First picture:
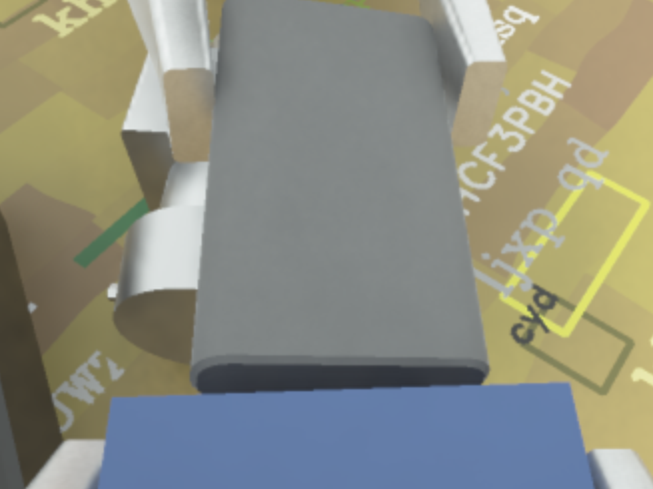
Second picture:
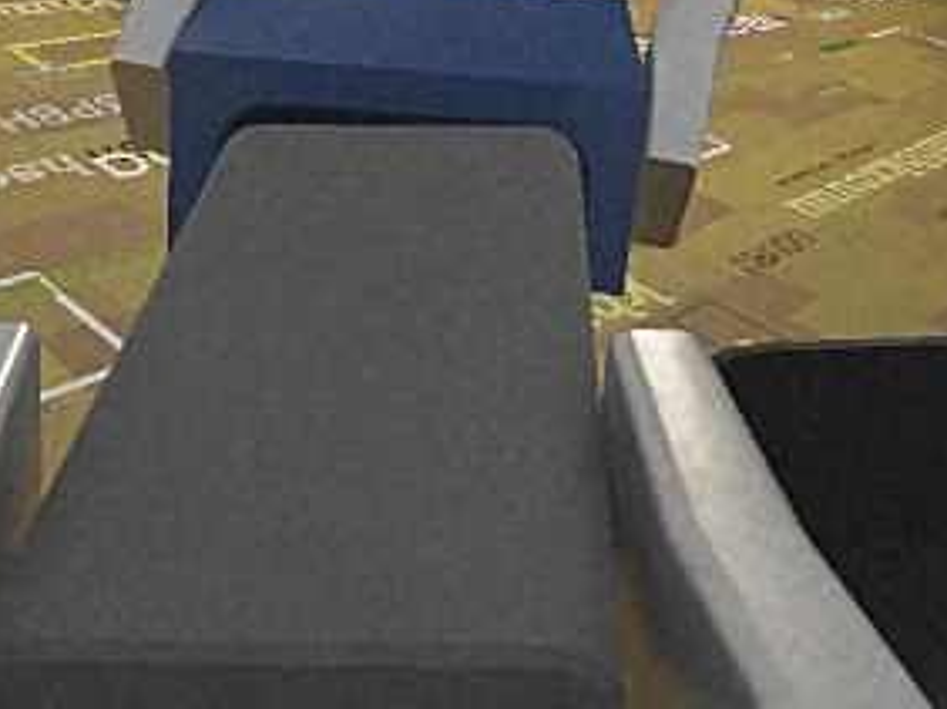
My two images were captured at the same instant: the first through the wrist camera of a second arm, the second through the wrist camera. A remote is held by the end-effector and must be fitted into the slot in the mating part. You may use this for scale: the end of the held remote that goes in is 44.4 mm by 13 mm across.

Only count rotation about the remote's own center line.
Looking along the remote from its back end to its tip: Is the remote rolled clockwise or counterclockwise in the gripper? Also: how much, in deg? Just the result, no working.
Counterclockwise, 4.7°

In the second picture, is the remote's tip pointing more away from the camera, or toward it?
Away

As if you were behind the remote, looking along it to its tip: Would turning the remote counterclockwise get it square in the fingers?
No

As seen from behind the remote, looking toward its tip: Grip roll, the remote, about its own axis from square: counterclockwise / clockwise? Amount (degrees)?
Counterclockwise, 4.7°

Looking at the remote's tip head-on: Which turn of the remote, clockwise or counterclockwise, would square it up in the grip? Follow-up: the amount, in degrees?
Counterclockwise, 4.7°
